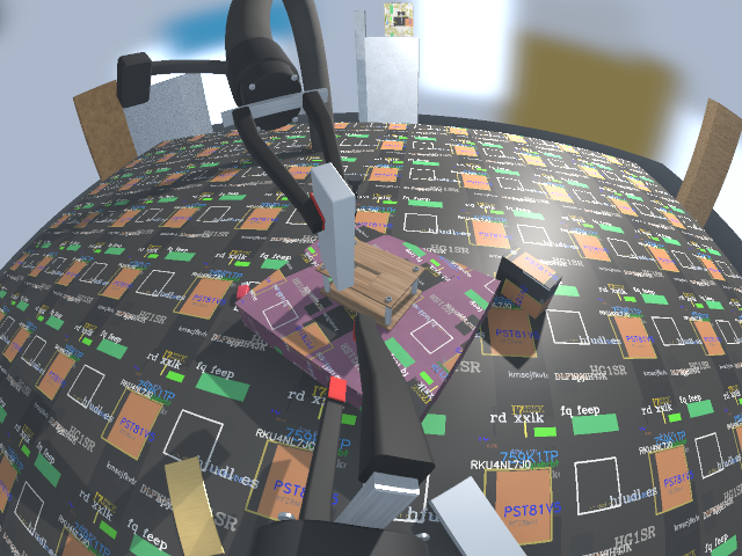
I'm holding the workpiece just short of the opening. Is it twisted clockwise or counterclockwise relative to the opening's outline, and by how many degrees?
Clockwise, 27 degrees.
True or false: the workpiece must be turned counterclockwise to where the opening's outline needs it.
True
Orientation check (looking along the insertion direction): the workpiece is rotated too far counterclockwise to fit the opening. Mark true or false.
False
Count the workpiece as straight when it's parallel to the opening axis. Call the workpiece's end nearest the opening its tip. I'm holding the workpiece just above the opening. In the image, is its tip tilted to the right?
No
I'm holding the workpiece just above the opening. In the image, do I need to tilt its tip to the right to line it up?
Yes
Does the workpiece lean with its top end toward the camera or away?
toward
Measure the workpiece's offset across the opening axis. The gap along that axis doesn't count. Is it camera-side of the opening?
Yes.
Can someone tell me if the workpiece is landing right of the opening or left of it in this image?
It's landing left of it.
